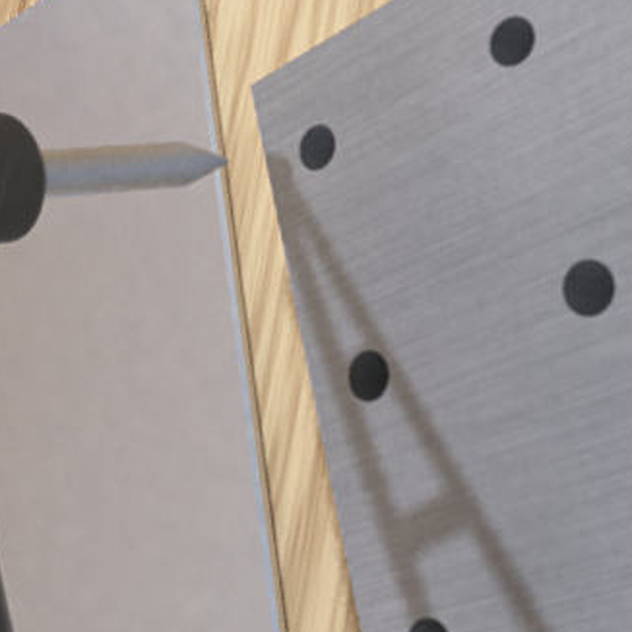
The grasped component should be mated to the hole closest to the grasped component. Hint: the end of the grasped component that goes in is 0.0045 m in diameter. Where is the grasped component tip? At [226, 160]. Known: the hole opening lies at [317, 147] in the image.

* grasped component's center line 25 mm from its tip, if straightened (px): [28, 103]
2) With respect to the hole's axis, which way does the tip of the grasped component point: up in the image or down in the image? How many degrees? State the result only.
up, 13°
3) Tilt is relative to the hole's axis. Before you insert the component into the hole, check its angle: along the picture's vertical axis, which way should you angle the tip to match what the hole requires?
Down
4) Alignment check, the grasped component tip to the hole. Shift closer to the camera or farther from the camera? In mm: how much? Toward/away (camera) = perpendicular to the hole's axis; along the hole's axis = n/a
closer, 1 mm
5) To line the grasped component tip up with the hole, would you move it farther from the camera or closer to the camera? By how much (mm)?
closer, 1 mm
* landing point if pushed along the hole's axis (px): [299, 182]
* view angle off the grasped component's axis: 41°
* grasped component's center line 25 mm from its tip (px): [42, 174]
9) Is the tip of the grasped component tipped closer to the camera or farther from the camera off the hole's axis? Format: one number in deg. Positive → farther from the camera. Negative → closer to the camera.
9
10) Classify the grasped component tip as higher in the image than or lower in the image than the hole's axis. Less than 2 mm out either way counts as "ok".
lower
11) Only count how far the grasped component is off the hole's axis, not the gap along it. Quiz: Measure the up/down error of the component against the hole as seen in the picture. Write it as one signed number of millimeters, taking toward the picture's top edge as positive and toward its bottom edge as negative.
-4 mm
